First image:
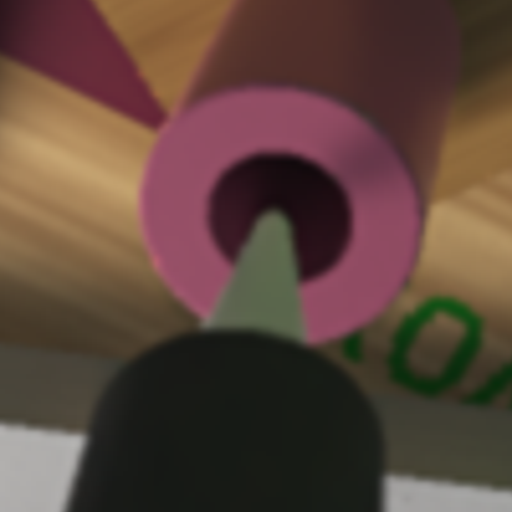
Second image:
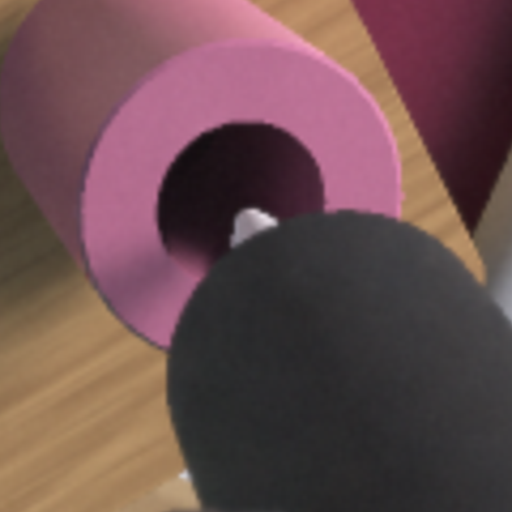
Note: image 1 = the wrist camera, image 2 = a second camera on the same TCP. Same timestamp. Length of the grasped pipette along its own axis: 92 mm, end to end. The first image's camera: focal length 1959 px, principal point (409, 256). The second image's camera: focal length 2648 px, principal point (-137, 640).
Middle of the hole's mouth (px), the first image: (280, 219)
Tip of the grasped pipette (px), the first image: (273, 226)
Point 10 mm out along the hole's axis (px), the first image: (258, 276)
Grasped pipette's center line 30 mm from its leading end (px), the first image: (241, 426)
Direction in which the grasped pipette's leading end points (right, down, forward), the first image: [0.01, -0.44, 0.90]
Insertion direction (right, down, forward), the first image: [0.10, -0.44, 0.89]
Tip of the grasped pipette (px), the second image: (250, 225)
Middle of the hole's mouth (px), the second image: (240, 206)
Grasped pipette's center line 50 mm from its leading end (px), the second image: (383, 467)
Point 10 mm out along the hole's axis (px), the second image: (275, 241)
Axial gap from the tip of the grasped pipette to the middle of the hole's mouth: 0.0027 m
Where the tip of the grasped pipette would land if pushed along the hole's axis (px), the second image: (241, 216)
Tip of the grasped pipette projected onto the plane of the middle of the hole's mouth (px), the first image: (278, 211)

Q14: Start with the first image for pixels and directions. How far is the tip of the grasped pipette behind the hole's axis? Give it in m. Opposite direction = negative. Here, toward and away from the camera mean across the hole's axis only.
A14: -0.0006

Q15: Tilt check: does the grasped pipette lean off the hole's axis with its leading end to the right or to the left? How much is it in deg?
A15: Left, 5°

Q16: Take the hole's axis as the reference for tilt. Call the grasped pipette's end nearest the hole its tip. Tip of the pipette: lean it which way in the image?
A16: Right

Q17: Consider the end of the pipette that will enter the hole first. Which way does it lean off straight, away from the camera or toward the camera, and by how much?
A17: Away from the camera, 2°

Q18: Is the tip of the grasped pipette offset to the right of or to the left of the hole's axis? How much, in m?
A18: Left, 0.0003 m

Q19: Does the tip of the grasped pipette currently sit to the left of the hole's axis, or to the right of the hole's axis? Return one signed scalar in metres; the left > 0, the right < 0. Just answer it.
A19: 0.0003

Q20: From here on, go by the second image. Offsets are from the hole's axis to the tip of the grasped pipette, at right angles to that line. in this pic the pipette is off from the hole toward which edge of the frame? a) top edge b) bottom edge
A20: b

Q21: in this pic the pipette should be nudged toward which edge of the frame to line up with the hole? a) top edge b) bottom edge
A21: a

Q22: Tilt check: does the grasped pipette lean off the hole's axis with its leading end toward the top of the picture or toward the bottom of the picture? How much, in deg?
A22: 0°

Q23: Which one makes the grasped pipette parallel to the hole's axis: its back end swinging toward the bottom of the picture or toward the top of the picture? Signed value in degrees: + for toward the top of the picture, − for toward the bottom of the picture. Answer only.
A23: 0
